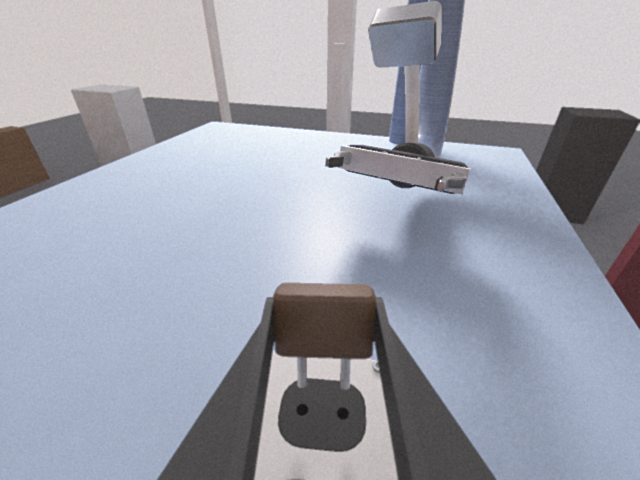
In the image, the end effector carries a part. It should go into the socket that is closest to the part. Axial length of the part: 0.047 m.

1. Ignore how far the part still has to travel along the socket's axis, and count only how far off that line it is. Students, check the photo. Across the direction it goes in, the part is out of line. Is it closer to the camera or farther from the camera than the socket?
Farther
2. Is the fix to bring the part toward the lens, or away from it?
Toward the lens, 3.1 mm.
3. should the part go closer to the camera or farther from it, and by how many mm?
closer to the camera, 3.1 mm
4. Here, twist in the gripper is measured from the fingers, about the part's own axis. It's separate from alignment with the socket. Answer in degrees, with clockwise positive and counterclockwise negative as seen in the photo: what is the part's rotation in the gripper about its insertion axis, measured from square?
+3°
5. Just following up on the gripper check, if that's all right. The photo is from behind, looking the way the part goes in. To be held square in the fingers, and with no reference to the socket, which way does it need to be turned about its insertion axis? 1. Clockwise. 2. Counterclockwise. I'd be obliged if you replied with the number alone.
2
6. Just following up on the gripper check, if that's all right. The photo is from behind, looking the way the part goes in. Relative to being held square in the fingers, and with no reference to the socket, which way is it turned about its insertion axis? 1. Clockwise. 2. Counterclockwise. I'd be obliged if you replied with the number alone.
1
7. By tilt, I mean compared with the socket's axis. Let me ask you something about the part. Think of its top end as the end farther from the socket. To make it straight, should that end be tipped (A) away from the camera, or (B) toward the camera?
B
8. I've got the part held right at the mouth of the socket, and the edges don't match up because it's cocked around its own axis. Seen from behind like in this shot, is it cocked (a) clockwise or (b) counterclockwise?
b
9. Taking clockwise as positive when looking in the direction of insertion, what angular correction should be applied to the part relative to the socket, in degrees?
3°
